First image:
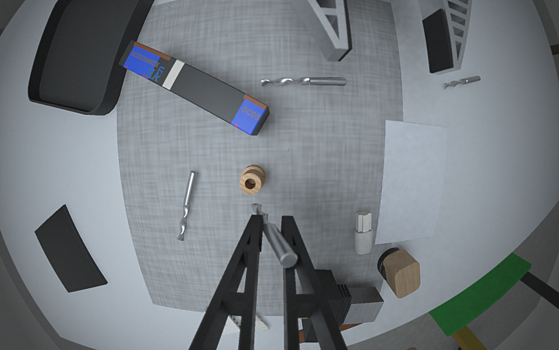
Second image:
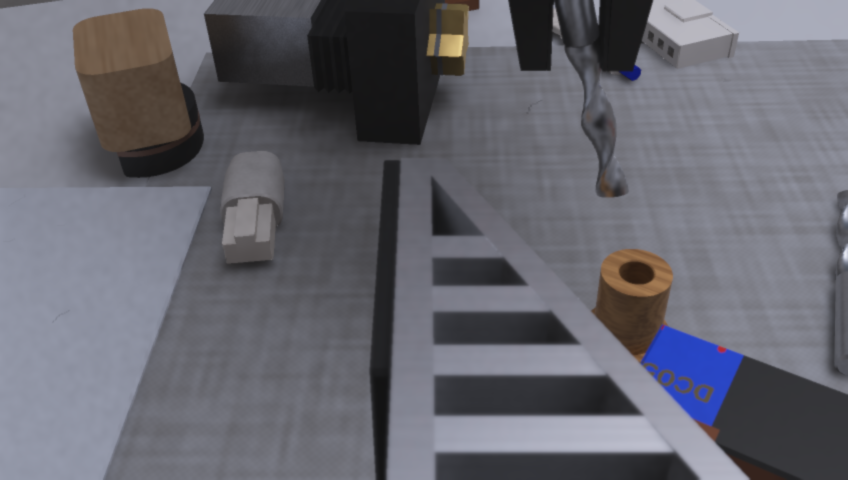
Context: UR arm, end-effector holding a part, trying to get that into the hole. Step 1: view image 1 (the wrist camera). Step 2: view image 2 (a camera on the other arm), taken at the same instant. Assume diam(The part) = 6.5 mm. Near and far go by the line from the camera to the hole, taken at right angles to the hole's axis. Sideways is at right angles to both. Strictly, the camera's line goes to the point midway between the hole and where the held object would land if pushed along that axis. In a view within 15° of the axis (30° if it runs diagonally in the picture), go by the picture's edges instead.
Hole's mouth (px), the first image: [250, 183]
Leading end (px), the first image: [256, 205]
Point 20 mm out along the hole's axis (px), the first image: [246, 191]
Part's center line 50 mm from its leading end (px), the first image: [278, 243]
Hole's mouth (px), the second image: [636, 271]
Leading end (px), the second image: [612, 192]
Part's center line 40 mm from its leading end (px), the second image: [576, 14]
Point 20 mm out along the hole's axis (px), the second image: [650, 192]
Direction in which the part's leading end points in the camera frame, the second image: [0.29, 0.74, 0.61]
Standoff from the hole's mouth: 11.6 mm
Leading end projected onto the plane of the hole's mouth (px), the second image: [606, 237]
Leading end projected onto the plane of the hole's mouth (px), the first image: [257, 200]
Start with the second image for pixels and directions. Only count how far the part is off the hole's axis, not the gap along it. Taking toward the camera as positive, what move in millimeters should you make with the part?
9.5 mm
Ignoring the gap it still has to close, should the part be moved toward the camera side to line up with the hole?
Yes
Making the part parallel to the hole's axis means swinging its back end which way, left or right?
Right
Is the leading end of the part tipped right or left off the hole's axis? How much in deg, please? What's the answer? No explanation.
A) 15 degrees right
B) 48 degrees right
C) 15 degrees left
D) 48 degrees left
A
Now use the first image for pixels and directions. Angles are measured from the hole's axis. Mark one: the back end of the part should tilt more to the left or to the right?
left
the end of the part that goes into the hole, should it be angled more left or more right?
right
